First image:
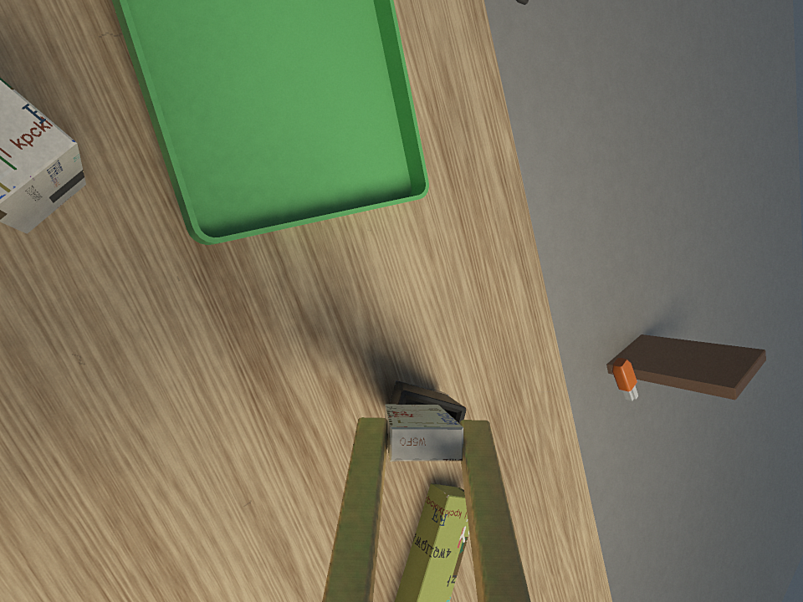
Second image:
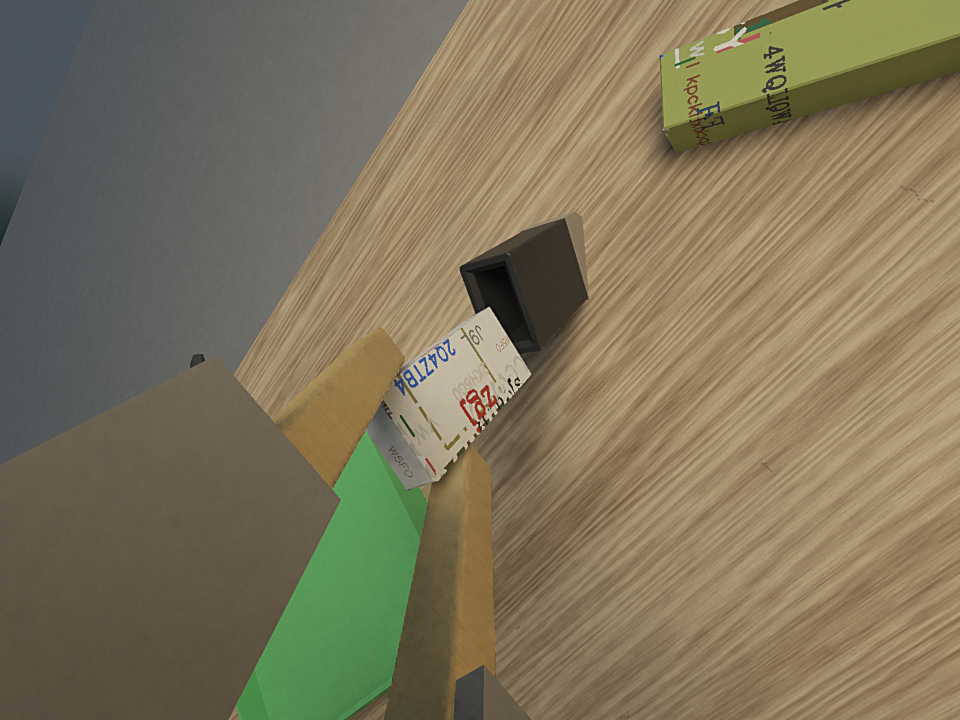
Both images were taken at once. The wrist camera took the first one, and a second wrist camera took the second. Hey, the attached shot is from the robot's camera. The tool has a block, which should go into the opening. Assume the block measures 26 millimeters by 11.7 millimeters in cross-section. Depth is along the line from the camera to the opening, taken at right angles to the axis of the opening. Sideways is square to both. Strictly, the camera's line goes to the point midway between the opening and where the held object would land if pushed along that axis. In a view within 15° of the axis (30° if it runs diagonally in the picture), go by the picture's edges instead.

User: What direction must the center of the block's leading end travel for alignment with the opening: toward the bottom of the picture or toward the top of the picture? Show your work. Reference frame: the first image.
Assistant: Tip at (411,416), opening at (429,418)
Gap along the axis ≈ 9.2 mm
Pushed straight in, it lands at (409,413)
Its miss has a component of 5.1 px toward the top of the picture
Scale that way ≈ 2.0 px/mm
Offset = 5.1 / 2.0 = 2.6 mm
Answer: down
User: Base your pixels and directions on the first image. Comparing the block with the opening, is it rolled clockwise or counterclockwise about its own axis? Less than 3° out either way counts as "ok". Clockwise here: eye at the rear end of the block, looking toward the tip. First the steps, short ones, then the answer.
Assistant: Across its tip, its midline runs from (386,416) to (436,416)
Matched to the opening, that would run from (387,409) to (435,423)
So it's rolled about 15° counterclockwise
Answer: counterclockwise
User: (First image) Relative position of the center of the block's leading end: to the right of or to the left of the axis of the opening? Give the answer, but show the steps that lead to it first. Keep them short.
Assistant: Tip at (411,416), opening at (429,418)
Gap along the axis ≈ 9.2 mm
Pushed straight in, it lands at (409,413)
Its miss has a component of 19.5 px left
Scale that way ≈ 1.96 px/mm
Offset = 19.5 / 1.96 = 9.9 mm
Answer: left
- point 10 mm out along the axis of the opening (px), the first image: (432,421)
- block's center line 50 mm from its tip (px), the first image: (423,438)
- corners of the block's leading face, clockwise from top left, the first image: (386,405), (436,405), (436,427), (385,427)
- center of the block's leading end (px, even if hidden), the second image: (498,346)
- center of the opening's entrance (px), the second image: (499,308)
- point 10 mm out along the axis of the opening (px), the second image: (486,319)
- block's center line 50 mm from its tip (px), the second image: (413,424)
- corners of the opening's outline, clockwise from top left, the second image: (471,275), (502,266), (527,341), (496,347)
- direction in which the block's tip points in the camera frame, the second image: [0.45, -0.42, 0.79]
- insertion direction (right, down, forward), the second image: [0.45, -0.42, 0.79]
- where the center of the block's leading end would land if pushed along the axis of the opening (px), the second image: (509,336)
